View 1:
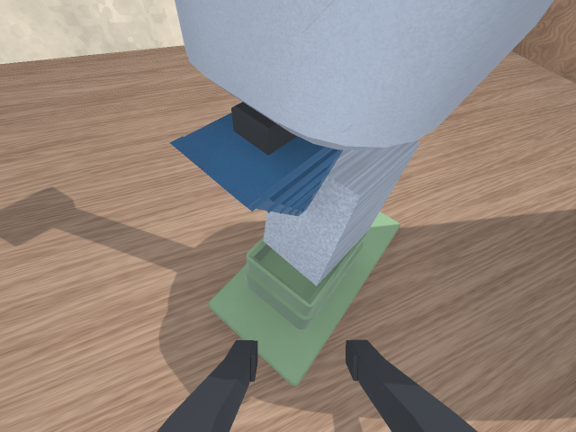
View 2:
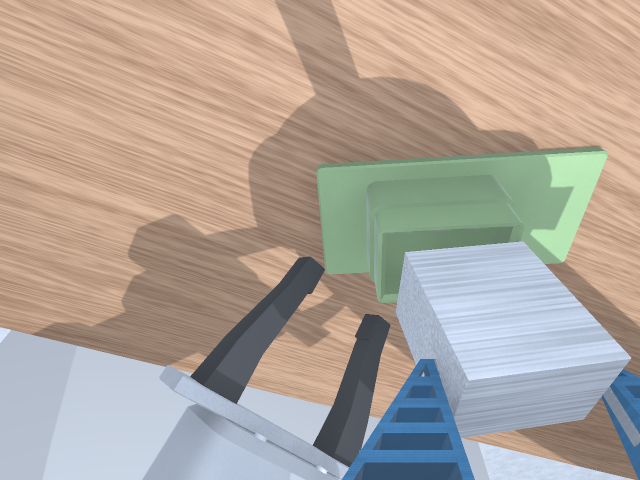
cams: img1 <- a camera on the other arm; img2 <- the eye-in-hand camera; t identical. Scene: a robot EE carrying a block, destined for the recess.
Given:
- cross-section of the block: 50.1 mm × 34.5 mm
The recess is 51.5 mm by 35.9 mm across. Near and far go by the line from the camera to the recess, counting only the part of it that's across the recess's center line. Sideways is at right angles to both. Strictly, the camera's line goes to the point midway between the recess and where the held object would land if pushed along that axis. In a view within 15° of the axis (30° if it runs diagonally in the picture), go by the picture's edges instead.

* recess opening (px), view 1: [309, 241]
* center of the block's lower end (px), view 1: [319, 235]
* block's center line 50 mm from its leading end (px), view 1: [348, 157]
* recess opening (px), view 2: [445, 266]
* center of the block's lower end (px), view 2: [456, 277]
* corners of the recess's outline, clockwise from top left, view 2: [387, 236], [515, 229], [496, 292], [384, 297]
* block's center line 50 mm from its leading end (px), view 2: [520, 382]
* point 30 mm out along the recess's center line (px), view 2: [465, 319]
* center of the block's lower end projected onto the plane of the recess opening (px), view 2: [453, 270]
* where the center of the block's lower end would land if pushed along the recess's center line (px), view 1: [317, 240]
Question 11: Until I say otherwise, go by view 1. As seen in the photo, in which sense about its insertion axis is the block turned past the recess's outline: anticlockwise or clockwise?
clockwise
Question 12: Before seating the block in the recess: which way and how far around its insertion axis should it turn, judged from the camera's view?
counterclockwise 4°
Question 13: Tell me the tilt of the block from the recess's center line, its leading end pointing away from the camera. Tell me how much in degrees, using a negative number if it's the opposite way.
-8
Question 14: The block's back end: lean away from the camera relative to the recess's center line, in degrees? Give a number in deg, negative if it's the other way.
8
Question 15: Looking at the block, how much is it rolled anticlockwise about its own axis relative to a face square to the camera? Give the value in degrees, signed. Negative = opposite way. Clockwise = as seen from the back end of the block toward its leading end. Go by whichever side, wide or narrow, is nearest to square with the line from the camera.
-21
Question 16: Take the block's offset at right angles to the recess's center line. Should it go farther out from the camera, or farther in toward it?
Farther in toward the camera, 2.5 mm.
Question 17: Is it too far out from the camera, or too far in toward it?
Too far out from the camera, 2.5 mm.
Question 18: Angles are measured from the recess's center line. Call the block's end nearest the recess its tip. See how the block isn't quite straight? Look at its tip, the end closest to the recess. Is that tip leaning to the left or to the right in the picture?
Left
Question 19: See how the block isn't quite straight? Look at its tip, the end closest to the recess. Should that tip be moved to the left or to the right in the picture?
Right
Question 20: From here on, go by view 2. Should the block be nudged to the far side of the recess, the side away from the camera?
No
